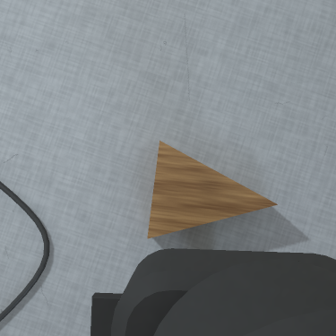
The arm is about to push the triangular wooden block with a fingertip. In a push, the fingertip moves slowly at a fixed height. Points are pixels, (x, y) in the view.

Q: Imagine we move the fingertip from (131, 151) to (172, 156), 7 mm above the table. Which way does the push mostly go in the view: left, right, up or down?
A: right

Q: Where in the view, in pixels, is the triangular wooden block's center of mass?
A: (193, 194)

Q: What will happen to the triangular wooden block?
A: It slides, and turns clockwise by about 20° (seen from above).
